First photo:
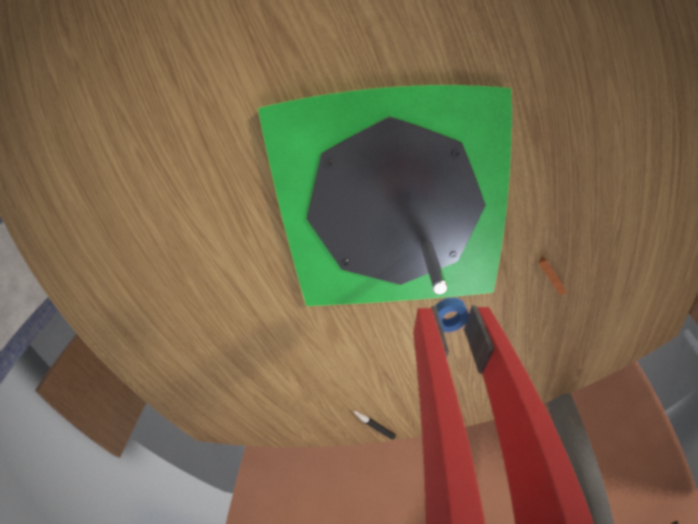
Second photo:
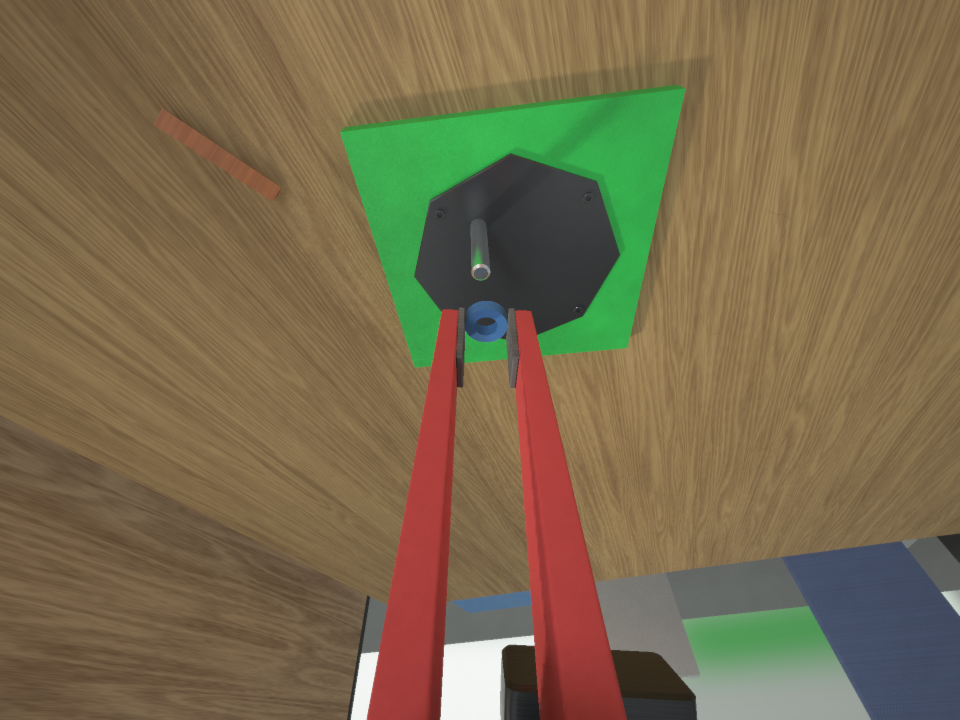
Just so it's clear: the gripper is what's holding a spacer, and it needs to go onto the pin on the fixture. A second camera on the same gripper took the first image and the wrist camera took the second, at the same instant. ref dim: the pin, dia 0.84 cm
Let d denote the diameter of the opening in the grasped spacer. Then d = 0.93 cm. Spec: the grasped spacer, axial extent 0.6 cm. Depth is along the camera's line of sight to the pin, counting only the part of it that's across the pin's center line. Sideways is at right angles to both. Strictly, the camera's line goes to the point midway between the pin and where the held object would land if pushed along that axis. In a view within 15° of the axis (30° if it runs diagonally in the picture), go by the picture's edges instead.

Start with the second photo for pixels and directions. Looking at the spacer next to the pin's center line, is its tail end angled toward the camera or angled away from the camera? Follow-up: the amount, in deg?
1° away

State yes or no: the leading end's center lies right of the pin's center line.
Yes

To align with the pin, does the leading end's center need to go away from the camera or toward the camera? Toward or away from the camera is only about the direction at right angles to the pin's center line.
Toward
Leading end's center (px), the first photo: x=448, y=311
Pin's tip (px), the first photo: x=440, y=288
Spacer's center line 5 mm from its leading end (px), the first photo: x=450, y=318
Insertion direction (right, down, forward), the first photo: [0.06, -0.54, 0.84]
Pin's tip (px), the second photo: x=480, y=273
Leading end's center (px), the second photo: x=486, y=317
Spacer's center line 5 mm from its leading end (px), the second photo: x=486, y=325
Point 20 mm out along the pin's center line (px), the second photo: x=482, y=300
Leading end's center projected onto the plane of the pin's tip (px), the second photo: x=484, y=284
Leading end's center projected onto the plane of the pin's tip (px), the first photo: x=439, y=280

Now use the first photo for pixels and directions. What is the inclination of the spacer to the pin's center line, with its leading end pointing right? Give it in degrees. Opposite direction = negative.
-2

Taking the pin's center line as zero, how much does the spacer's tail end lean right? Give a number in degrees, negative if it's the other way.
2
